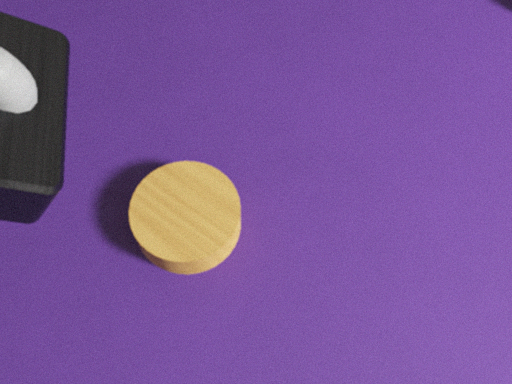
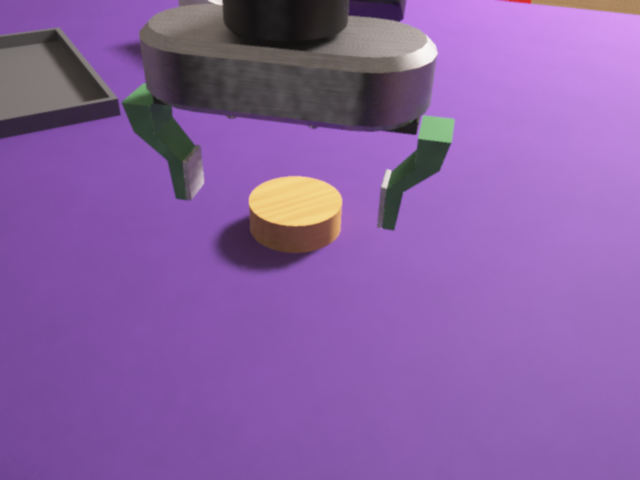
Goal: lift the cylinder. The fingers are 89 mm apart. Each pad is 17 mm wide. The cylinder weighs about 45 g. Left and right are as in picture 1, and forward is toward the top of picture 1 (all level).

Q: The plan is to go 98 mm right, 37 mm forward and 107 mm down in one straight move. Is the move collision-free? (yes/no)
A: no
